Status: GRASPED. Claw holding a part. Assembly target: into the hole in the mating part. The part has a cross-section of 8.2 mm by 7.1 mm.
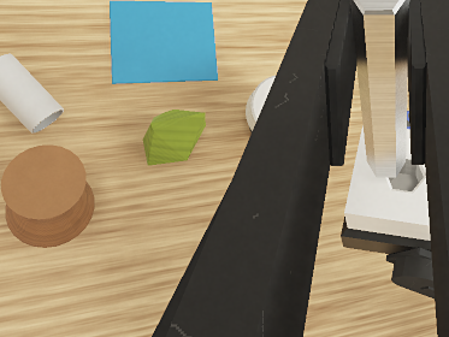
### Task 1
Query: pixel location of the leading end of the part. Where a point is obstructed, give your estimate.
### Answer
(386, 162)
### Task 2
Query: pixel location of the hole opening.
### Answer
(404, 173)
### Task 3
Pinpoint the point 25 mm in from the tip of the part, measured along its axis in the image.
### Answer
(384, 109)
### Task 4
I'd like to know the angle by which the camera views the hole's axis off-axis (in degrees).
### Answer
21°
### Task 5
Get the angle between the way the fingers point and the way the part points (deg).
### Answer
56°
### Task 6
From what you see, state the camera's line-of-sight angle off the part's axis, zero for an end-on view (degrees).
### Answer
22°
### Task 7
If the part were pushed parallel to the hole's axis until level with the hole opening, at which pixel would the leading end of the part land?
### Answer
(386, 173)
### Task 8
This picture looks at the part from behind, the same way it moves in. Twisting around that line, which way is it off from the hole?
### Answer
Counterclockwise.
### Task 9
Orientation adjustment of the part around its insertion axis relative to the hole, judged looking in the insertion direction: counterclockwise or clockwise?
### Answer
clockwise
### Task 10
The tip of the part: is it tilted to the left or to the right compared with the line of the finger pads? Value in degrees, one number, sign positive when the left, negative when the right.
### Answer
0
